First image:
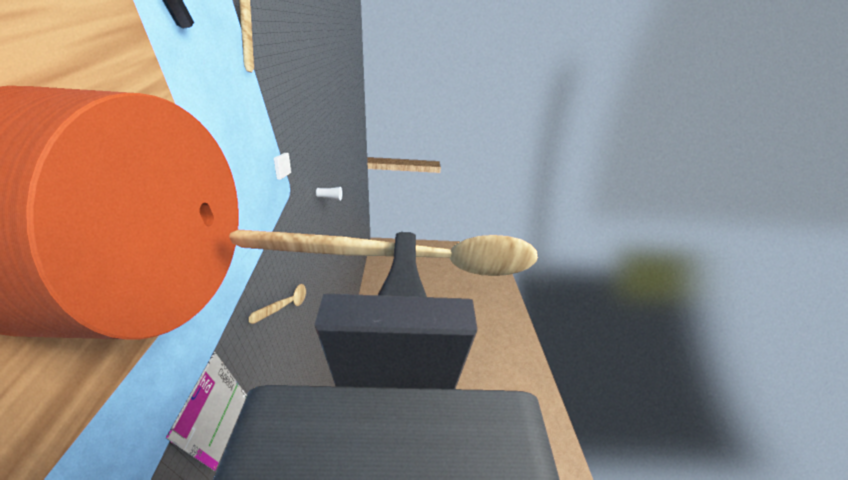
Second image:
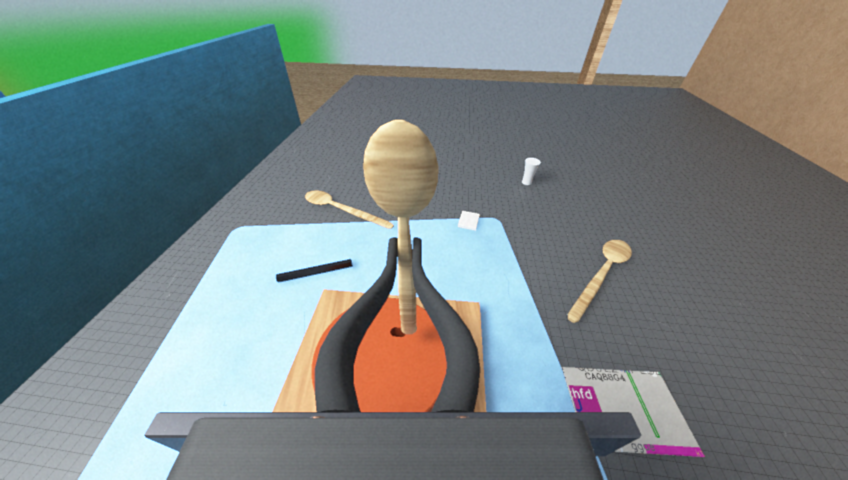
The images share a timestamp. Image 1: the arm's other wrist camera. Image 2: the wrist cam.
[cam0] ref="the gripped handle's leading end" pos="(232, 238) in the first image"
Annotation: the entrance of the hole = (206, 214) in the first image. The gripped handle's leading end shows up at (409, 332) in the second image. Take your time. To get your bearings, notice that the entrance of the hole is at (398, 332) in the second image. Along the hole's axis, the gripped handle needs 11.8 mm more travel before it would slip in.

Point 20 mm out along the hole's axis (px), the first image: (250, 216)
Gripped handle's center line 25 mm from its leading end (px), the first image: (285, 242)
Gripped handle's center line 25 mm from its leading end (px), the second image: (408, 312)
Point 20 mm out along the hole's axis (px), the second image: (397, 316)
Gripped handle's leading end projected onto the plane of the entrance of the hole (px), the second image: (409, 340)
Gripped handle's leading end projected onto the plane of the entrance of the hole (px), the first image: (206, 237)
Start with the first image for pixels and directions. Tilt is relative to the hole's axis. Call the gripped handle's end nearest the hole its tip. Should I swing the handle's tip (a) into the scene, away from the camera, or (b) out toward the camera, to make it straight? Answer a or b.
b
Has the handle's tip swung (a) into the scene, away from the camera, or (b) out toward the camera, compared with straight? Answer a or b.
a
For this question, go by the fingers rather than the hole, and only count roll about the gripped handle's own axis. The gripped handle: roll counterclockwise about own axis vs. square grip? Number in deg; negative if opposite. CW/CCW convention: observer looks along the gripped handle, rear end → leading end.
0
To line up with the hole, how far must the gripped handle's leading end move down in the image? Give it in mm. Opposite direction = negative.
-10.5
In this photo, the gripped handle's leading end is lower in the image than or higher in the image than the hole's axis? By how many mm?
10.5 mm lower
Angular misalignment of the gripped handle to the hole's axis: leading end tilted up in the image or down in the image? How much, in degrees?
2° up
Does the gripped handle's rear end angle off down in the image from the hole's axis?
Yes
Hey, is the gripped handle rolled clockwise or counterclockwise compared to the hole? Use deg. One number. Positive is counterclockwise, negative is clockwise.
6
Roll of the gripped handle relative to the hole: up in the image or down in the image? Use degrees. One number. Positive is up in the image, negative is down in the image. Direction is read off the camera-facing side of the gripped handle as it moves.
-6
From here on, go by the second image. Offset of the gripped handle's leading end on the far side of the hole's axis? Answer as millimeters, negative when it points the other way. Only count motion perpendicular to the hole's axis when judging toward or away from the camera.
-7.4
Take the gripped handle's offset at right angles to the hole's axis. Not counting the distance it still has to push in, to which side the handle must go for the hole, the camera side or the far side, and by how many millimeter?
To the far side, 7.4 mm.
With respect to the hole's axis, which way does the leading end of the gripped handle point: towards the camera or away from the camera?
Away
